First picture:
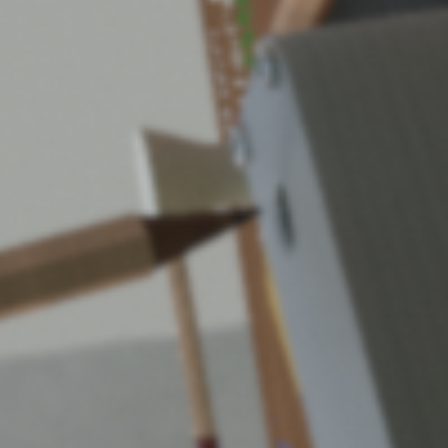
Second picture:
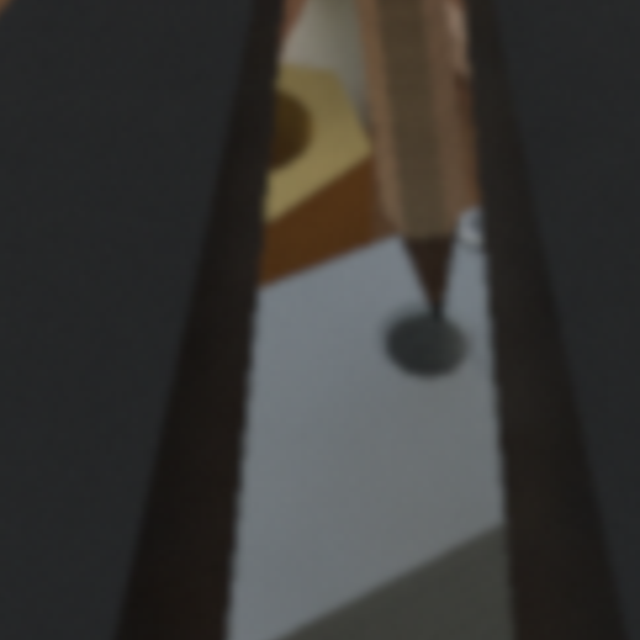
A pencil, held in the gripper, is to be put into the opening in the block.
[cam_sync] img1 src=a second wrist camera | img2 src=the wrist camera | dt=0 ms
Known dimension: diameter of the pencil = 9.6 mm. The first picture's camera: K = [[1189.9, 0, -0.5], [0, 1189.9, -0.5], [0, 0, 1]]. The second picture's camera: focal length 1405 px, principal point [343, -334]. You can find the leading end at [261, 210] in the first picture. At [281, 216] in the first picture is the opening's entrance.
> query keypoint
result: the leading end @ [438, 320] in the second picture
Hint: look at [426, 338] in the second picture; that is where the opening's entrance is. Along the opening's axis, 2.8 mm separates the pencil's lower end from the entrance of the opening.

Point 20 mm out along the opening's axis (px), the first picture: [145, 236]
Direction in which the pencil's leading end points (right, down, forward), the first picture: [0.96, -0.25, 0.11]
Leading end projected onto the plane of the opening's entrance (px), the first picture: [280, 207]

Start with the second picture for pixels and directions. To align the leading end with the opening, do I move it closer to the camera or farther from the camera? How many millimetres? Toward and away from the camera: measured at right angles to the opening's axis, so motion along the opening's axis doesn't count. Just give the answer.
0.0 mm

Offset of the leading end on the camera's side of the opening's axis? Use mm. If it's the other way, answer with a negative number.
0.0
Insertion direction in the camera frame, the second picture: [0.00, 0.95, 0.32]

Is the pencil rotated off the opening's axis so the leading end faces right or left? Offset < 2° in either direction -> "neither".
Right

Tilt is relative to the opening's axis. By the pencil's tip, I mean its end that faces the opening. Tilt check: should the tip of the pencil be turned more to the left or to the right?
left
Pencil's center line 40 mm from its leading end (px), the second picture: [407, 53]
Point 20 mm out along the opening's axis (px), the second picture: [429, 200]
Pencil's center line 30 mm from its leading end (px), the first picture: [63, 267]
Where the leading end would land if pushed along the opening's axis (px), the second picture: [438, 339]

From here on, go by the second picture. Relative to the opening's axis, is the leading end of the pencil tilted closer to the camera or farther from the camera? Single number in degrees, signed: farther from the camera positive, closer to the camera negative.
6.1

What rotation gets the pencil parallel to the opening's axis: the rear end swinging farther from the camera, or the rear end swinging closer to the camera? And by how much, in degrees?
Farther, 6.1°

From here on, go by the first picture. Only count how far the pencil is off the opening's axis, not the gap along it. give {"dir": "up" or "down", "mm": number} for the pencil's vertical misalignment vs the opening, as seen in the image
{"dir": "up", "mm": 1.3}

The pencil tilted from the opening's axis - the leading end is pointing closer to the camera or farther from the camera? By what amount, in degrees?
Farther, 4.2°

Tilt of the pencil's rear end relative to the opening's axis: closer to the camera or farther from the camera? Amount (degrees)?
Closer, 4.2°
